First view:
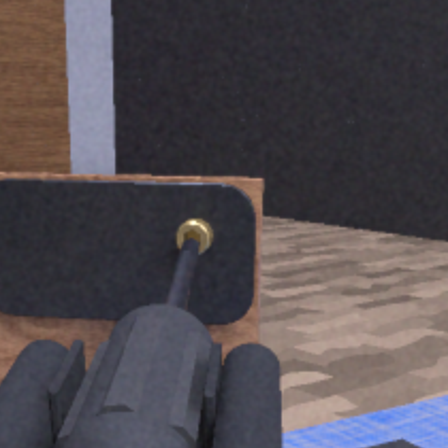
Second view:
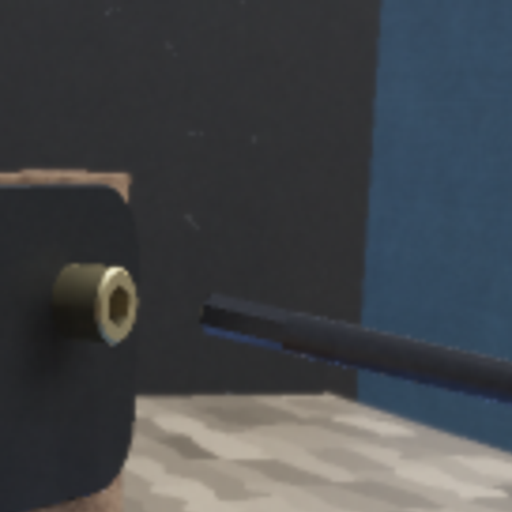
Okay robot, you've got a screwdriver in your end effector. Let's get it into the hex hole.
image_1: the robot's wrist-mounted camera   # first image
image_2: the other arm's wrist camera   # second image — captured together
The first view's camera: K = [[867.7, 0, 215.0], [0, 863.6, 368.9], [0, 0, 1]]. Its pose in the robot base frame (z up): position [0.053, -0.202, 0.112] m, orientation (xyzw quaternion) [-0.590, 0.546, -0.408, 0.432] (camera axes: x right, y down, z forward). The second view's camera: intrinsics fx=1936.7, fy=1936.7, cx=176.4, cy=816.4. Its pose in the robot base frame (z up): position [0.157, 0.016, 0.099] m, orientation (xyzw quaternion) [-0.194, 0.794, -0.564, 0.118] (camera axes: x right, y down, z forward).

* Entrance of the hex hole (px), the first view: (192, 239)
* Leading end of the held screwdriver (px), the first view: (191, 246)
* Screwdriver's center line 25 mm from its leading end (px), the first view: (181, 282)
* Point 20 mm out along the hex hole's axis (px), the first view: (176, 252)
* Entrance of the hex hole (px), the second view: (118, 306)
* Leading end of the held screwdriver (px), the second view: (207, 312)
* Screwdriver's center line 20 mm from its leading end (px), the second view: (375, 351)
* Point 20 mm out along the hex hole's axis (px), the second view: (277, 319)
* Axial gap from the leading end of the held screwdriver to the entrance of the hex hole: 10 mm
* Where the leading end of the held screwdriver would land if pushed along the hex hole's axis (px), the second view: (126, 305)
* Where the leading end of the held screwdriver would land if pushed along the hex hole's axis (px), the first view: (198, 239)

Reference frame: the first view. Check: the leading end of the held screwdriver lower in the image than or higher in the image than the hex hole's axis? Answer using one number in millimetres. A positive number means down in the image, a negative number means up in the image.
0

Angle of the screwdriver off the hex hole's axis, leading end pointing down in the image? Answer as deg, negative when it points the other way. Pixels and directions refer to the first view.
-8

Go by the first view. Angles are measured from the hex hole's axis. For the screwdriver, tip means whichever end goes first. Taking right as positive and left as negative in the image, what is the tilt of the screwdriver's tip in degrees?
-5°

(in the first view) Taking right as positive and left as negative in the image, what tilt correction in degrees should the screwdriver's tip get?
5°

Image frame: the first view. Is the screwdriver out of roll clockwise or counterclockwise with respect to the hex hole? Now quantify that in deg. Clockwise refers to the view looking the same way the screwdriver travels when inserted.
Unclear from this view: somewhere between 18 degrees clockwise and 10 degrees counterclockwise. A closer look or another angle would help.

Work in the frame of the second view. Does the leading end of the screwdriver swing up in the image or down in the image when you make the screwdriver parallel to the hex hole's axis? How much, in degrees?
7 degrees down

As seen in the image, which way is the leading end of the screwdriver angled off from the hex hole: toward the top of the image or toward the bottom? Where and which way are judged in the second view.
top

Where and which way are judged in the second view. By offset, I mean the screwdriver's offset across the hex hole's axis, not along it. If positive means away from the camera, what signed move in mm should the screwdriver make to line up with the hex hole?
-2 mm
